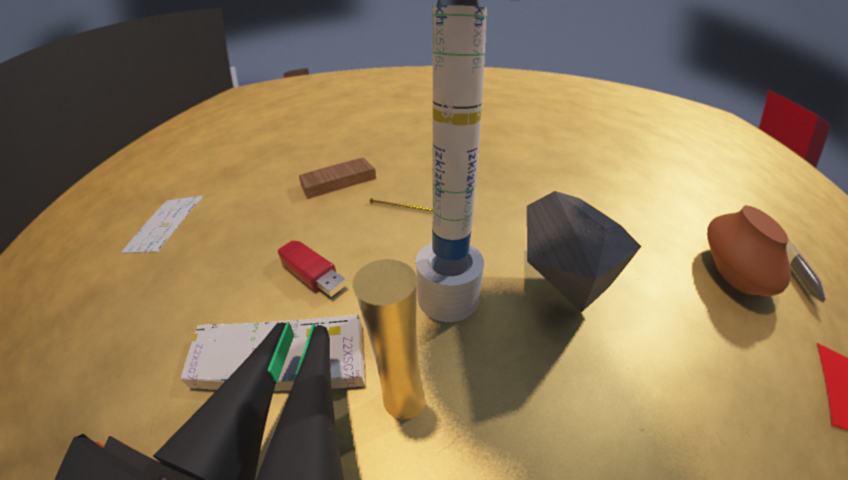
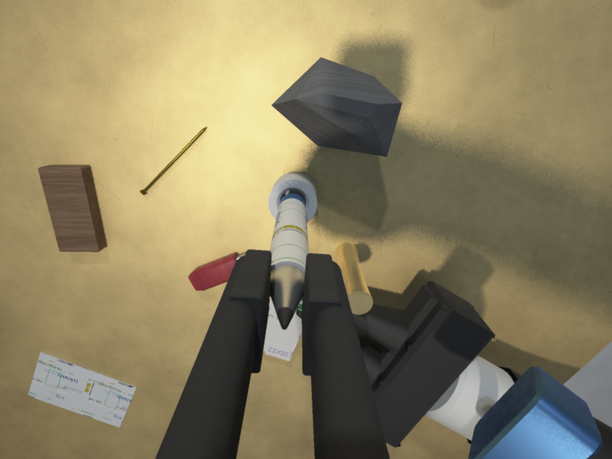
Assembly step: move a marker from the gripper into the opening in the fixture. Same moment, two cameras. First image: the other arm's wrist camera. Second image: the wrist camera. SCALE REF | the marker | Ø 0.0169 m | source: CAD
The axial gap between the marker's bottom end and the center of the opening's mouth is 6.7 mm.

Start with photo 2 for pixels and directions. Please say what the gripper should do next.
It's lined up and straight, so guide it straight in.
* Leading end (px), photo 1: (450, 249)
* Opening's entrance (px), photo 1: (450, 260)
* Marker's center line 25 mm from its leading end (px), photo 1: (453, 202)
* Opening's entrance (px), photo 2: (292, 203)
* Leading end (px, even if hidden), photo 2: (292, 206)
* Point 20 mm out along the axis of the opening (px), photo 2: (291, 212)
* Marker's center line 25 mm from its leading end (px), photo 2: (291, 218)
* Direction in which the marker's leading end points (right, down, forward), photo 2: [-0.02, -0.34, 0.94]
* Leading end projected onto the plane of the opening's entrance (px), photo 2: (292, 203)
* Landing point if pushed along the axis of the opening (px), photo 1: (450, 260)
